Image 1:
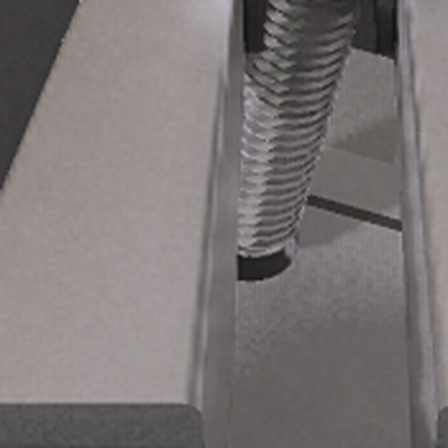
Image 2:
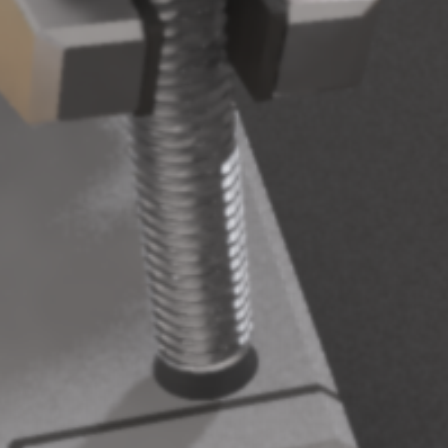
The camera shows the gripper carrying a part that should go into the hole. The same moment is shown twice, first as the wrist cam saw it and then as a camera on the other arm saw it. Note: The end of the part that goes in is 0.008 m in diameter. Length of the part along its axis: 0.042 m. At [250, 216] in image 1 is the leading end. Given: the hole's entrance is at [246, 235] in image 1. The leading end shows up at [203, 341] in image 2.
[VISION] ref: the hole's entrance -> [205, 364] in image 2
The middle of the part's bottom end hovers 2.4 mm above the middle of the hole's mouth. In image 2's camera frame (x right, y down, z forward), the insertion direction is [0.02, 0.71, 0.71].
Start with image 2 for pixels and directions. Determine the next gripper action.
It's lined up and straight, so guide it straight in.
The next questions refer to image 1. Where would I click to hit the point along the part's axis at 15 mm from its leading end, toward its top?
[281, 93]
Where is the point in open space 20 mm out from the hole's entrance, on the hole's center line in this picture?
[288, 70]
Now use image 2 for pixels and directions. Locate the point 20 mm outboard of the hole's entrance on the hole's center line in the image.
[184, 159]
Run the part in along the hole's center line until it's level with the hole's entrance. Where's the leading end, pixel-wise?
[206, 363]
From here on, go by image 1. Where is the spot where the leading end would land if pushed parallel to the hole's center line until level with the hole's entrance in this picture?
[245, 235]
